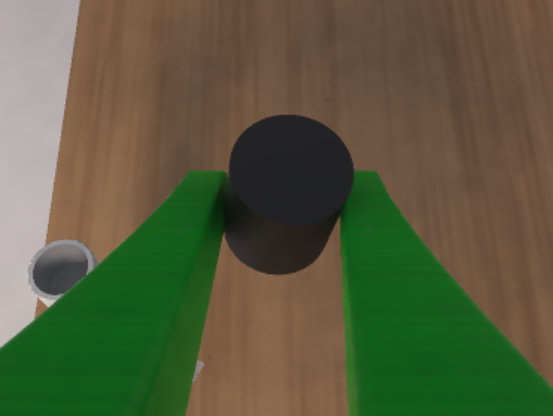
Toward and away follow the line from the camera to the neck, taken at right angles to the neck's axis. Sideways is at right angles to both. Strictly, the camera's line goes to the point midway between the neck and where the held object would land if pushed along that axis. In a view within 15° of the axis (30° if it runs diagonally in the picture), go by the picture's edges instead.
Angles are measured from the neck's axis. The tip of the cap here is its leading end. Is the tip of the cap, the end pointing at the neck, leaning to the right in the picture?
No
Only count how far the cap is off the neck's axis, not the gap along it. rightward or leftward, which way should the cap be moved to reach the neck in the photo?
leftward
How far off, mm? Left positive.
-37.2 mm
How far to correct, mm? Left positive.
37.2 mm
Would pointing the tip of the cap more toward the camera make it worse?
No
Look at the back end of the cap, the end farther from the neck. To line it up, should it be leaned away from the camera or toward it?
Away
